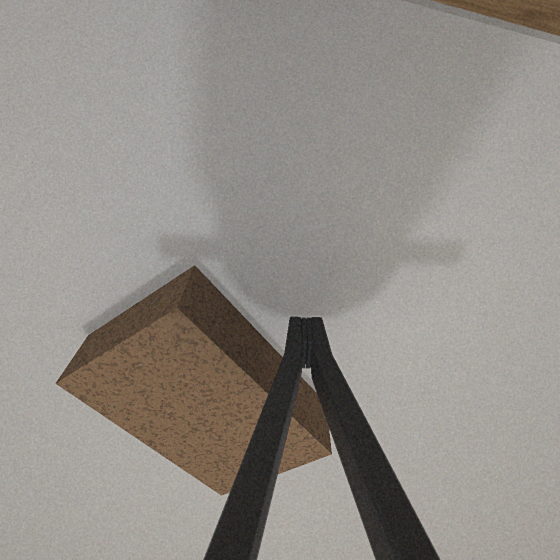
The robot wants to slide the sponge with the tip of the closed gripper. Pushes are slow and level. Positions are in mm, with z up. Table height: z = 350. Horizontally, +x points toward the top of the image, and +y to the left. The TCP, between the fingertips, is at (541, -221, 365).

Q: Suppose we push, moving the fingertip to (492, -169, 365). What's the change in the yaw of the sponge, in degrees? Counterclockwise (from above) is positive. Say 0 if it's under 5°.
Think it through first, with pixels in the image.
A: The push goes from (305, 330) to (192, 407).
In the image, it goes mostly left.
The center of mass is at (209, 394).
The push's line passes through the center of mass.
Pushing left, through the center of mass, slides it with almost no turn.
Answer: 0
